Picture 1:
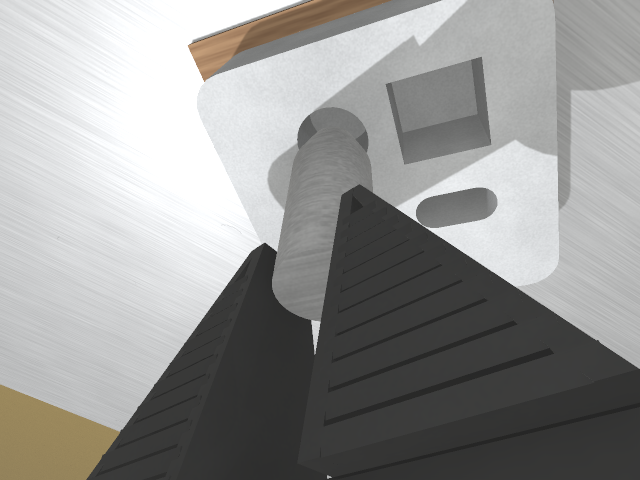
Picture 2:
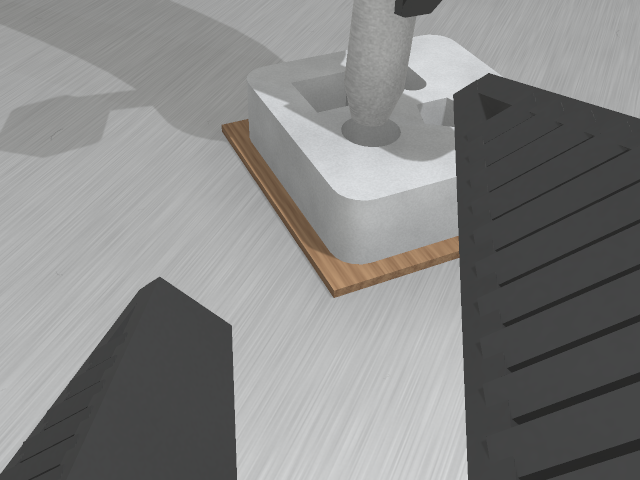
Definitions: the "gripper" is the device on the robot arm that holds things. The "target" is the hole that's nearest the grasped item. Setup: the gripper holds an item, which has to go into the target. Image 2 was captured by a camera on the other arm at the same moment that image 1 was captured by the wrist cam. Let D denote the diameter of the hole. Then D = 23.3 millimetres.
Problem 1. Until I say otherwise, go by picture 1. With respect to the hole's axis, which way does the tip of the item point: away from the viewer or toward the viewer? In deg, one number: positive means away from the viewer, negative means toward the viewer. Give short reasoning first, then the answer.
Tip at (333, 146)
50 mm back along its center line: (327, 257)
If it were straight, that would be at (308, 241)
The difference has a component of 11.5 px away from the viewer
At about 3.48 px/mm, that's 11.5 / 3.48 = 3.3 mm
Its tail end leans asin(3.3 / 50) = 4° that way, so its tip points toward the viewer
Answer: -4
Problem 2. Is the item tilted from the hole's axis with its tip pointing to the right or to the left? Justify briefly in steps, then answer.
Tip at (333, 146)
50 mm back along its center line: (327, 257)
If it were straight, that would be at (308, 241)
The difference has a component of 22.4 px to the right
At about 4.46 px/mm, that's 22.4 / 4.46 = 5.0 mm
Its tail end leans asin(5.0 / 50) = 6° that way, so its tip points to the left
Answer: left
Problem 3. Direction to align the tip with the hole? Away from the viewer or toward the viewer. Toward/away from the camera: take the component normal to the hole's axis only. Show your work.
Picture 1: tip at (333, 146), hole at (332, 142)
Picture 2: tip at (369, 118), hole at (370, 130)
Let g be the gap along the axis, d the offset away from picture 1's camera, and s the offset to the right in picture 1
s ≈ 0.5 mm
In picture 1 it looks 1.3 mm out along the axis: 0.42 g + 0.91 d = 1.3
In picture 2 it looks 4.7 mm out along the axis: 0.85 g - 0.01 d + 0.53 s = 4.7
Solving: g = 5.2 mm, d = -1.0 mm
Answer: away
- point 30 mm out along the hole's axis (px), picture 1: (320, 188)
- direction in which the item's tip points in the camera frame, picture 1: [0.05, -0.66, 0.75]
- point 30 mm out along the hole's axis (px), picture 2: (376, 60)
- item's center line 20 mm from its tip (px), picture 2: (376, 69)
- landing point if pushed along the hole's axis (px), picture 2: (368, 129)
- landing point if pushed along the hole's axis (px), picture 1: (334, 140)
